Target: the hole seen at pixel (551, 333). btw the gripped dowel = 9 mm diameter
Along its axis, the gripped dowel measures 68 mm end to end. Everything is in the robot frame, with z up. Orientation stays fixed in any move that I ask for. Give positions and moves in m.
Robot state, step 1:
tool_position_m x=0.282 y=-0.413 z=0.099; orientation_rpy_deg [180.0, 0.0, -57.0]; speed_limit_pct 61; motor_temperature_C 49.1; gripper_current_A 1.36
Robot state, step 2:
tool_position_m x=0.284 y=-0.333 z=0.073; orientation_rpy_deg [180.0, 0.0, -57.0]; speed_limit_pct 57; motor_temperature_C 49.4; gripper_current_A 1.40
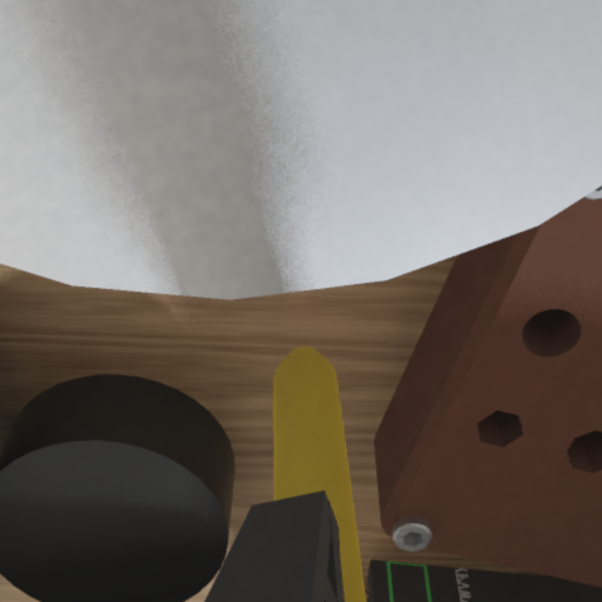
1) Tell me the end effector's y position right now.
-0.333 m
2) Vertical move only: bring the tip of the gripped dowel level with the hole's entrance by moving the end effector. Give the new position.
x=0.284 y=-0.333 z=0.064
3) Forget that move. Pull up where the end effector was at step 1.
x=0.282 y=-0.413 z=0.099
